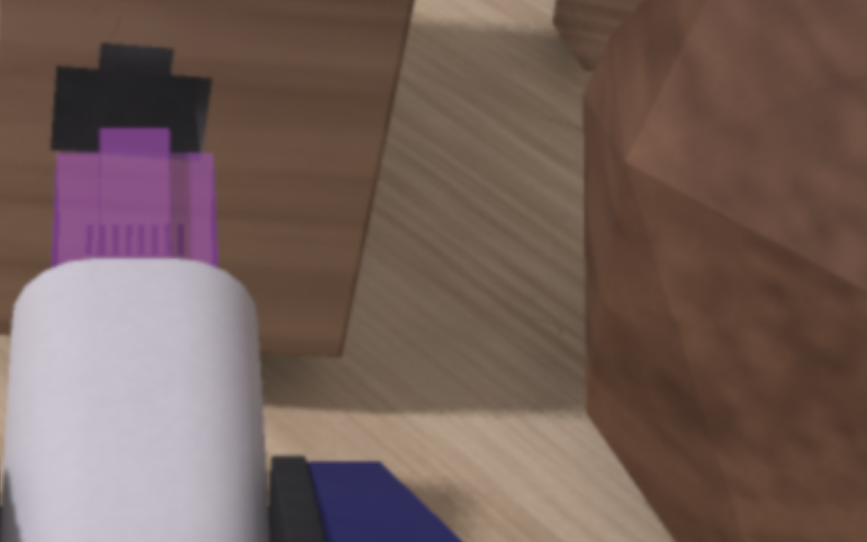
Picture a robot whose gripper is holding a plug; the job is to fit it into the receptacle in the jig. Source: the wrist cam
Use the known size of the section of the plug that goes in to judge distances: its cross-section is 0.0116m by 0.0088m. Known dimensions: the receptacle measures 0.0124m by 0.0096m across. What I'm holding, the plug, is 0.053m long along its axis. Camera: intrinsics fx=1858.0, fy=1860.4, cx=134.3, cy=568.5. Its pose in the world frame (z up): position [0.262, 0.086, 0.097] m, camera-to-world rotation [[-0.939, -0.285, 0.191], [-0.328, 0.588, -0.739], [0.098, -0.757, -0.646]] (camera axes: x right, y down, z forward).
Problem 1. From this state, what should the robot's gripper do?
Swing the plug's tail end 2.2° to the right and 9.5° nearer to the camera, pivoting on its tip. Turn it 6.0° clockwise, as seen from its tail end. Then push it straight in.
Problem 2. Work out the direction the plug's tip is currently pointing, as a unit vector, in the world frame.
[0.34, -0.92, 0.17]
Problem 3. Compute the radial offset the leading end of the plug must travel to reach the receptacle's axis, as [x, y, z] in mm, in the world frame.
[0.0, 0.0, 0.0]
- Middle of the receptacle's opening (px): [130, 114]
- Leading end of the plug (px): [135, 186]
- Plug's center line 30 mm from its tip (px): [134, 480]
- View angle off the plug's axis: 38.6°
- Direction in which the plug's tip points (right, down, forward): [0.00, -0.77, 0.64]
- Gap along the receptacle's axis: 12 mm
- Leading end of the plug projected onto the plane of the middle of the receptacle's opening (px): [130, 114]
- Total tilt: 9.8°
